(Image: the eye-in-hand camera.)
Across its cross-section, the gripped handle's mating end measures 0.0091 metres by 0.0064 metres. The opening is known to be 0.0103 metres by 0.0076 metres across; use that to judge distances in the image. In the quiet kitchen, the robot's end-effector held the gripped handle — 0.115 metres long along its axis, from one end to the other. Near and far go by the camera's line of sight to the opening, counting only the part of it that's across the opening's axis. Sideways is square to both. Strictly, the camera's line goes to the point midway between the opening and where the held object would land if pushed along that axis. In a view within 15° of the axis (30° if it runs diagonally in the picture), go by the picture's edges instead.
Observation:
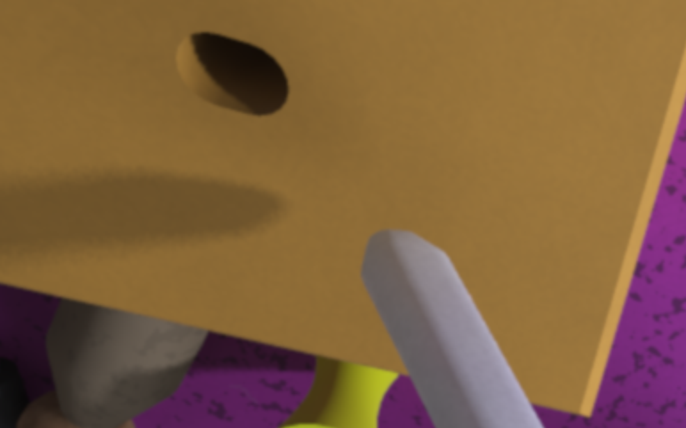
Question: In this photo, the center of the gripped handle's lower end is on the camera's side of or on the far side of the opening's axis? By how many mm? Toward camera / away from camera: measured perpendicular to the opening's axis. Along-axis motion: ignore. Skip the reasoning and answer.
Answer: Far side, 3.7 mm
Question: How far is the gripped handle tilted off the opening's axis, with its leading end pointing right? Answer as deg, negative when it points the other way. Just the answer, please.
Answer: -28
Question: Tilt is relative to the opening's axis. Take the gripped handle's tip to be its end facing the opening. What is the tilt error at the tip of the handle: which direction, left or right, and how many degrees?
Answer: Left, 28°
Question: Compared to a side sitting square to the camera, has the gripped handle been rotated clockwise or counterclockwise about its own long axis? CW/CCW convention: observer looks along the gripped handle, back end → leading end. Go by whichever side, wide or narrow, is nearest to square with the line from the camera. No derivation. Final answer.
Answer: Clockwise
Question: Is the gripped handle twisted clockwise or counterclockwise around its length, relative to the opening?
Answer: Clockwise
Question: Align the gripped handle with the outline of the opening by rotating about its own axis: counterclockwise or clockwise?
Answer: Counterclockwise
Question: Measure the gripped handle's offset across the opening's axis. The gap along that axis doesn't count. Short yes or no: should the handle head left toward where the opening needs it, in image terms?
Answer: Yes
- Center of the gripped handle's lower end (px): [393, 245]
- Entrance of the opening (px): [233, 75]
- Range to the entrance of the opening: 13.8 cm
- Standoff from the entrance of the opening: 8.8 mm
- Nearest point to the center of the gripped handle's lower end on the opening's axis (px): [207, 116]
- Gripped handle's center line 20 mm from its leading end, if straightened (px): [354, 363]
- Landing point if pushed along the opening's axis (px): [407, 201]
